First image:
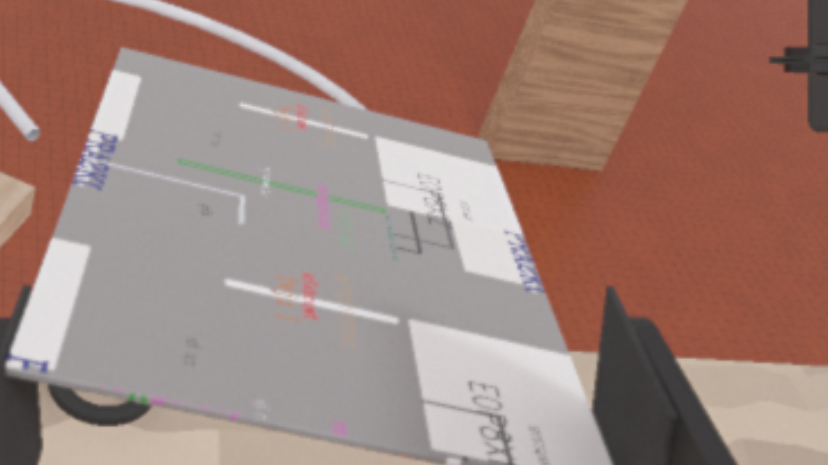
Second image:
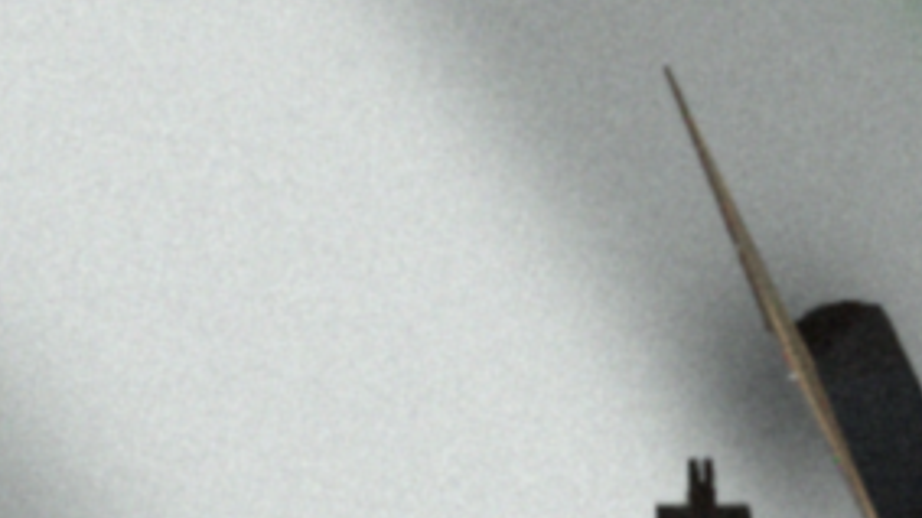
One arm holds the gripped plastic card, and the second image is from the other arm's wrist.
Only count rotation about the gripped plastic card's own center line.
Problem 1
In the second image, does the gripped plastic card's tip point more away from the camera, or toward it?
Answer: toward

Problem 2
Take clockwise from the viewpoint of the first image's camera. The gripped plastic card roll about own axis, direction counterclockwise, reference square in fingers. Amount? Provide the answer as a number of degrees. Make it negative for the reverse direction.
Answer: -14
